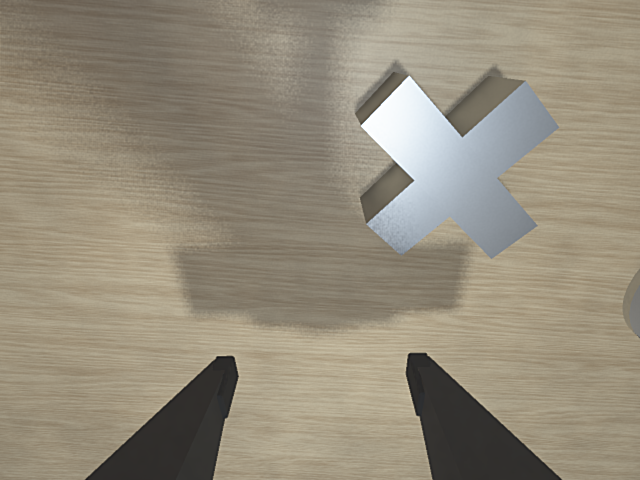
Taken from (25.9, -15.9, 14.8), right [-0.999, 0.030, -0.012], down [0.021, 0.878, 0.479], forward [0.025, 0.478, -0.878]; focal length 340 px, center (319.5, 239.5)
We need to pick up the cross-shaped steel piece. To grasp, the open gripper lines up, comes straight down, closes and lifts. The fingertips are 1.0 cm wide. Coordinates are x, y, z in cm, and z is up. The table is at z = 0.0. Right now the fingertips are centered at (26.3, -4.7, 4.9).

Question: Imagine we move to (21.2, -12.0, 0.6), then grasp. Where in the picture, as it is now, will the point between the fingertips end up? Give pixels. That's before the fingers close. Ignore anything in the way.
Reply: (440, 157)

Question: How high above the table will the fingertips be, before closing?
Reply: 0.6 cm

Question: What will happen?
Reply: It's held firmly, and lifts cleanly.
